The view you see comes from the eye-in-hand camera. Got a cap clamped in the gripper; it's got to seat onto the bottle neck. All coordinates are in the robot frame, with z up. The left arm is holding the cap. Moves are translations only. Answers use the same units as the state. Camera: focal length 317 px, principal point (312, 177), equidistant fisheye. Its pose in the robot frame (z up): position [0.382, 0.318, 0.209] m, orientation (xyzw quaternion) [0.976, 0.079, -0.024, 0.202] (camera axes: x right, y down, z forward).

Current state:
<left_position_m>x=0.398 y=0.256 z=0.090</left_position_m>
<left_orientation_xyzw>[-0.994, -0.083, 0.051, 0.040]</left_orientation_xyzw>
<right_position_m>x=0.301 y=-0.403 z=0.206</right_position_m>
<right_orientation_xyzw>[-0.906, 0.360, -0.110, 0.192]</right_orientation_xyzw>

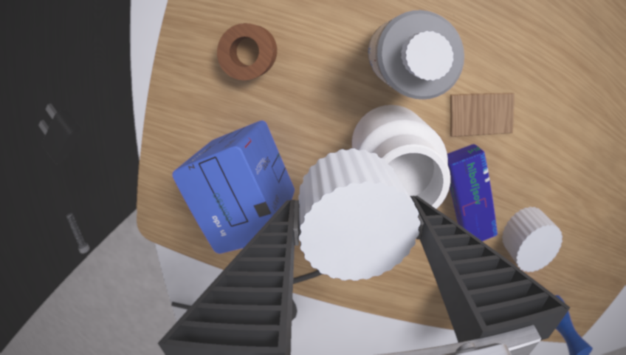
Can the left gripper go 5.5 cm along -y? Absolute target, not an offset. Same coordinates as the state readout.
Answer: x=0.398 y=0.201 z=0.090
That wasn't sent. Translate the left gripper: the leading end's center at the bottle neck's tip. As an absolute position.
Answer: x=0.428 y=0.262 z=0.079
